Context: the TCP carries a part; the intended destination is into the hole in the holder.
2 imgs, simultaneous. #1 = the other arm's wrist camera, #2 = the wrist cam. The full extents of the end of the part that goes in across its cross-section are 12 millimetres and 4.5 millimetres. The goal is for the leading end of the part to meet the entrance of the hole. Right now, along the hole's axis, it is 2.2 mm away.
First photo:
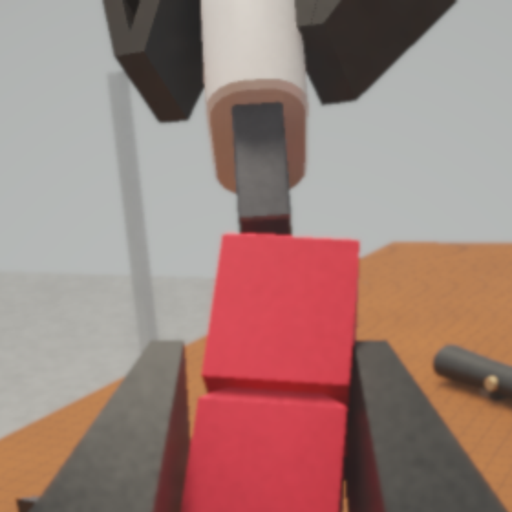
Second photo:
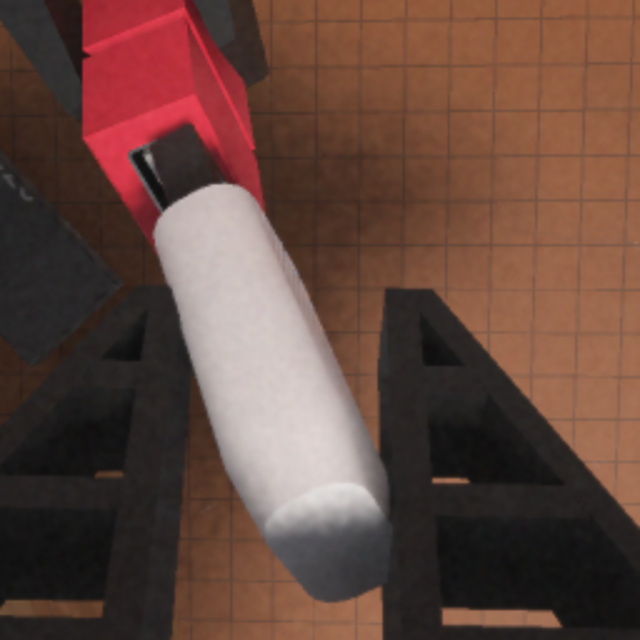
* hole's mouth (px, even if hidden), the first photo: (296, 294)
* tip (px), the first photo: (267, 257)
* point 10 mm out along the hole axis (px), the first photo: (306, 201)
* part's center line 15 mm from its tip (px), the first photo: (257, 120)
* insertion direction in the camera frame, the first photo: [-0.11, 0.93, -0.36]
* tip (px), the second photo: (198, 180)
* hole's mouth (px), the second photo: (180, 192)
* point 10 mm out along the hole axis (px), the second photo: (187, 263)
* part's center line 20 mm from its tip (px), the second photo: (250, 315)
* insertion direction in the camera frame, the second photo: [-0.11, -0.76, 0.64]
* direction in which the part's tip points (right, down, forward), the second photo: [-0.26, -0.69, 0.68]
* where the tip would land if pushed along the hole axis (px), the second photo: (197, 165)
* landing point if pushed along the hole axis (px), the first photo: (264, 279)

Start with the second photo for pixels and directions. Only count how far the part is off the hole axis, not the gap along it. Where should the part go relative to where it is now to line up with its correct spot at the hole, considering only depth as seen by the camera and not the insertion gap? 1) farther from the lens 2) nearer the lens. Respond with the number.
1

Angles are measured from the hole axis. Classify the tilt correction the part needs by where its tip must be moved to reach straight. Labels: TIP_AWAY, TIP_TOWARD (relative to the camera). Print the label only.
TIP_TOWARD

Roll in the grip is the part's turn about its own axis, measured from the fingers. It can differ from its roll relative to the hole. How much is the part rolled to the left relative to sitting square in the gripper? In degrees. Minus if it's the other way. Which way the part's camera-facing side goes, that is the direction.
23.7

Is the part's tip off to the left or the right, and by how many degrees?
The left, 8.5°

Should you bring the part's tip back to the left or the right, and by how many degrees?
The right, 8.5°

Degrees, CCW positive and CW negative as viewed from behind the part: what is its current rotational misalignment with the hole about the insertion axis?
2.6°

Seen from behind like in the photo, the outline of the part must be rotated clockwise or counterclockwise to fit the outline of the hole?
clockwise
